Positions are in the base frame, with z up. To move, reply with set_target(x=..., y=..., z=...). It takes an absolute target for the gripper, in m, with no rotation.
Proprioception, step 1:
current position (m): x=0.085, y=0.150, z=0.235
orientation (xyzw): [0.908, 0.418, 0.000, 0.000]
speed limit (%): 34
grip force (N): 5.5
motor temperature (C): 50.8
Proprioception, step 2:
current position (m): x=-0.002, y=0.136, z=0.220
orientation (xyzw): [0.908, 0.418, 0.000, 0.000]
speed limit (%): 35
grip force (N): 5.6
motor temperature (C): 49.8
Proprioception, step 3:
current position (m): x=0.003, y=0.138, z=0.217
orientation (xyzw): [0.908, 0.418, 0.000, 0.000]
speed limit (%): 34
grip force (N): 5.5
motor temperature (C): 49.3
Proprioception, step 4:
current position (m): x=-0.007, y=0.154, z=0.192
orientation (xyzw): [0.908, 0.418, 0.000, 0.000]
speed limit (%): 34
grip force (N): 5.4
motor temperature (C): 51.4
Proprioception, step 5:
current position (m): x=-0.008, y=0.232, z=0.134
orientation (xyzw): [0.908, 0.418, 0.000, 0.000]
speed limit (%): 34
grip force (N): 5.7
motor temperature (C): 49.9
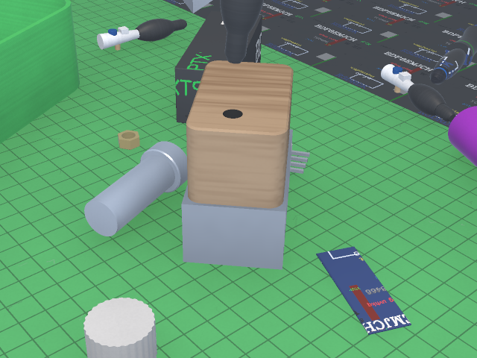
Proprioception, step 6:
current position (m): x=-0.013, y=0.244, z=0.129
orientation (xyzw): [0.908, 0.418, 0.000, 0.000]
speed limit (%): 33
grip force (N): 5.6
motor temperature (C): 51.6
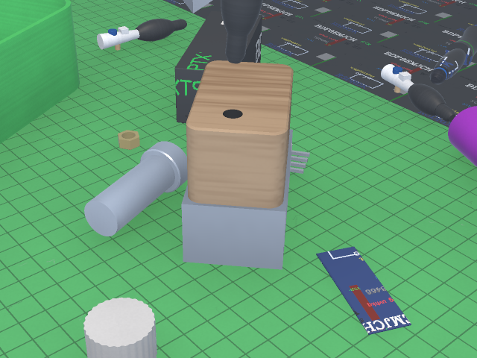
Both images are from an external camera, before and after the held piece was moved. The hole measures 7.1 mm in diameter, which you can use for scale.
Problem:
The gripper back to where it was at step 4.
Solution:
set_target(x=-0.007, y=0.154, z=0.192)

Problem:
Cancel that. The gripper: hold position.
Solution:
set_target(x=-0.013, y=0.244, z=0.129)

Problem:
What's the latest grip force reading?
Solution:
5.6 N

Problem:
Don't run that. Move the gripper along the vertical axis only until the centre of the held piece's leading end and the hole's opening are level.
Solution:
set_target(x=-0.013, y=0.244, z=0.107)
